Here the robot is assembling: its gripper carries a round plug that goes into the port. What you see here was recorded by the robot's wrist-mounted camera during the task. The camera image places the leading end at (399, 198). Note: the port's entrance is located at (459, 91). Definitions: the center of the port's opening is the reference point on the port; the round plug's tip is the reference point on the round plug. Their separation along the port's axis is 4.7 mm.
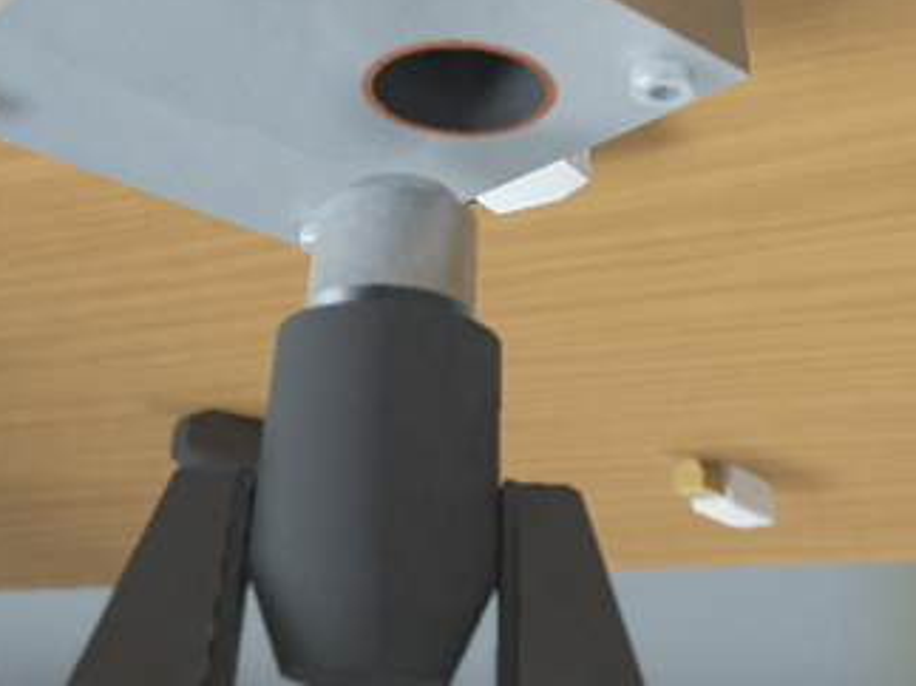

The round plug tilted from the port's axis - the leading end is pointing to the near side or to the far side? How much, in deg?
Far side, 1°
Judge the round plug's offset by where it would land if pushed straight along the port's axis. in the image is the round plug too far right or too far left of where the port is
too far left
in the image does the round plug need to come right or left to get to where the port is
right
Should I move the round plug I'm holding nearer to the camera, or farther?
I should move it nearer.
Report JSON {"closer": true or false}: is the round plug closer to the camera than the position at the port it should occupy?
{"closer": false}
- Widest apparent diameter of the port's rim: 176 px
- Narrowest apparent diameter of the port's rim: 86 px
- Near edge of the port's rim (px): (463, 45)
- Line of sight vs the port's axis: 61°
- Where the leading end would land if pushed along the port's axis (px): (402, 154)
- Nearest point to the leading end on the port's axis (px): (457, 137)
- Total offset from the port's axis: 14.6 mm
